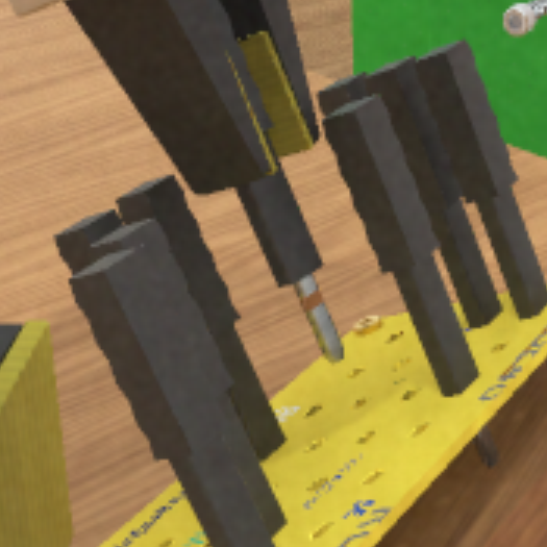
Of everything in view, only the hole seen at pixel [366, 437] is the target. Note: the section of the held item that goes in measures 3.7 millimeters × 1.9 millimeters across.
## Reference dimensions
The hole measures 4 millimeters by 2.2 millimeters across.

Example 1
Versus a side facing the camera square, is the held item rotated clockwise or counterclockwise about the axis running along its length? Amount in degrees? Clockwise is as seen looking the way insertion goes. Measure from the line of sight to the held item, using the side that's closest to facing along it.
Hard to tell from this view: somewhere between 18° clockwise and 42° counterclockwise. A closer look or another angle would help.
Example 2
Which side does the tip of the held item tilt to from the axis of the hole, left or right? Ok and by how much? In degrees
0°
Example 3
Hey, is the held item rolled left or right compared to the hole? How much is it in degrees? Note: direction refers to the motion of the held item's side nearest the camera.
Can't tell exactly from this view: somewhere between 35° left and 24° right. A closer look or another angle would help.
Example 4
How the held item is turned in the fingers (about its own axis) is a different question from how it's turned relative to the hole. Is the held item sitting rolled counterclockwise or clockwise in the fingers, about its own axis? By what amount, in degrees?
Unclear from this view: somewhere between 47° clockwise and 13° counterclockwise. I'd look again from closer, or from another side.
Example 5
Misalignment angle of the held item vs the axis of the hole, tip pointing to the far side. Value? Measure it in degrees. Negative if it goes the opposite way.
0
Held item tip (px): [337, 360]
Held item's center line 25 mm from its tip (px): [272, 209]
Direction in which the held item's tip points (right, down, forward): [0.36, 0.85, 0.38]
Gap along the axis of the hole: 11.6 mm
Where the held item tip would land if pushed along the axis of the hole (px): [366, 426]
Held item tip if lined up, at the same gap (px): [337, 370]
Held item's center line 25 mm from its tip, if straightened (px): [272, 209]
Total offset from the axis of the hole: 4.6 mm
